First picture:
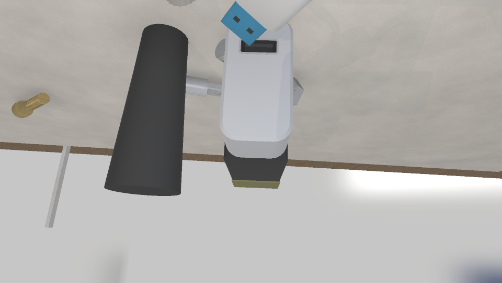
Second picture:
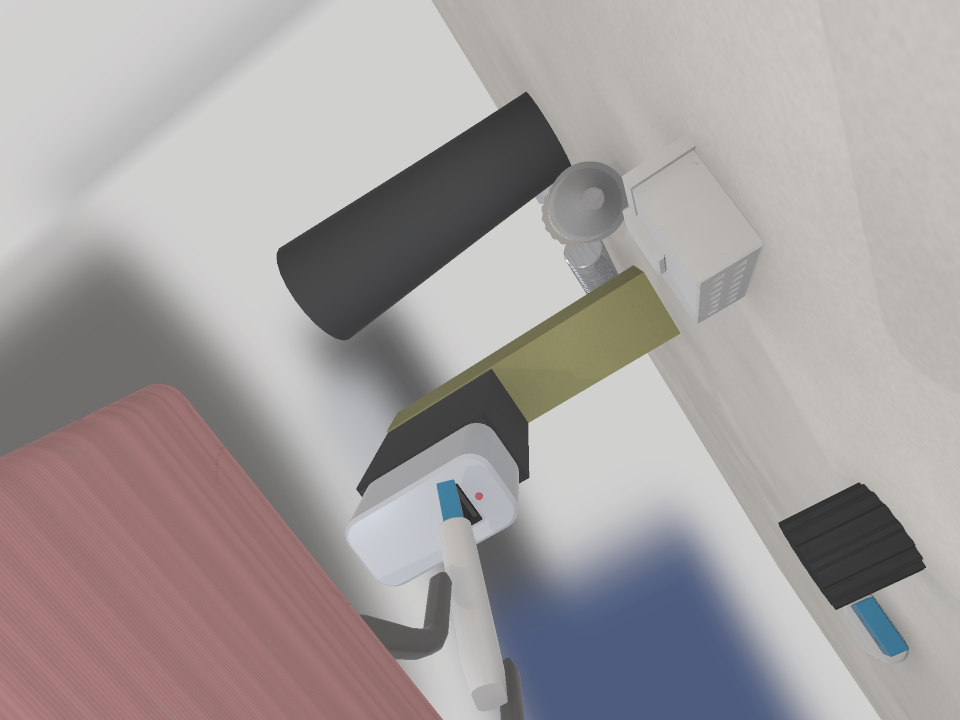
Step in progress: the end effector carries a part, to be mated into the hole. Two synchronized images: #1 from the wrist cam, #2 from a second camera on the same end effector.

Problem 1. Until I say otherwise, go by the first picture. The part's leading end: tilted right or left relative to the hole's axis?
Left

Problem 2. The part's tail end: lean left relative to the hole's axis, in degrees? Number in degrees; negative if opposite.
-31

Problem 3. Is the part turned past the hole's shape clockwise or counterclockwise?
clockwise

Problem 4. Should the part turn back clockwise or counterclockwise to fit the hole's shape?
counterclockwise

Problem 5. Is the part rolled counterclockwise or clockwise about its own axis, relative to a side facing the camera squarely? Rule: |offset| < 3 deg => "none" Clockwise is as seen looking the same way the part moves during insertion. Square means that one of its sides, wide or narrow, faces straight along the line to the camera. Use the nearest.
Counterclockwise

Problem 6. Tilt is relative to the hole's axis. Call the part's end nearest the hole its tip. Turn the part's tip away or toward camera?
toward

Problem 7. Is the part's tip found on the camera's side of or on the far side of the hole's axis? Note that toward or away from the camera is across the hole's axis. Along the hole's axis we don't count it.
Far side

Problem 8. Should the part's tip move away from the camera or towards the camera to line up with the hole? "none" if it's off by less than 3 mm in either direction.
none

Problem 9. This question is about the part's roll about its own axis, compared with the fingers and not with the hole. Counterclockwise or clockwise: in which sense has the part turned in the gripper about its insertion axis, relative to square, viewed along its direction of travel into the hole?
Clockwise
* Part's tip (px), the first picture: (237, 29)
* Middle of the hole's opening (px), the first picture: (258, 46)
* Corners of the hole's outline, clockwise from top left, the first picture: (241, 39), (276, 40), (276, 52), (240, 51)
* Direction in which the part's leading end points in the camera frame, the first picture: [-0.50, 0.21, 0.84]
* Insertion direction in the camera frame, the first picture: [0.02, 0.30, 0.96]
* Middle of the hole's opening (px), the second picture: (462, 505)
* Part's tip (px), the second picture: (449, 494)
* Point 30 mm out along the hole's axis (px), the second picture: (449, 574)
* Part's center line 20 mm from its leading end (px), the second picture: (463, 567)
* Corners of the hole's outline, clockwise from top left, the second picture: (441, 491), (456, 482), (483, 519), (467, 527)
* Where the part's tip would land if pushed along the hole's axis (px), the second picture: (452, 482)
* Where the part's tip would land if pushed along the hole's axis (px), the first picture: (238, 42)
